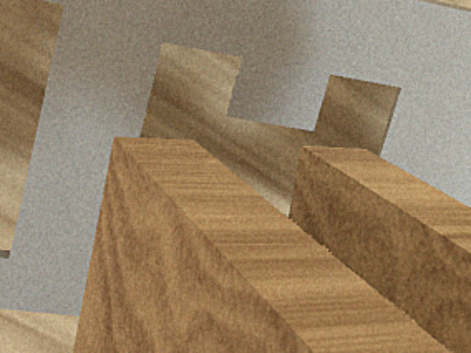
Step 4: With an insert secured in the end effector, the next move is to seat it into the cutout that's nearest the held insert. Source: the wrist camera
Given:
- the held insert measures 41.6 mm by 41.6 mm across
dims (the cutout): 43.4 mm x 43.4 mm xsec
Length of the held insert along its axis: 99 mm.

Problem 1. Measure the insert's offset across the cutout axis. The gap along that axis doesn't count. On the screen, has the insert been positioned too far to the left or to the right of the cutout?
It has been positioned too far to the left.
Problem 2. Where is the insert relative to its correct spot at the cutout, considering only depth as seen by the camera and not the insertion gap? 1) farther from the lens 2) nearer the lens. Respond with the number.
1
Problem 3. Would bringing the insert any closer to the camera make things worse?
No
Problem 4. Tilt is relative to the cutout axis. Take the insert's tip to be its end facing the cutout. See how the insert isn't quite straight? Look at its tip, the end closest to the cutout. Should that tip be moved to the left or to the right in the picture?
Right
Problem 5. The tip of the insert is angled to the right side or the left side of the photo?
It is angled to the left side.
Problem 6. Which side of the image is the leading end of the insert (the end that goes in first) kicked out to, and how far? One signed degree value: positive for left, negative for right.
19°
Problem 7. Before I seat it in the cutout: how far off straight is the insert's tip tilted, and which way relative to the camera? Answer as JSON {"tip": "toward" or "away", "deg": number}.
{"tip": "away", "deg": 14}
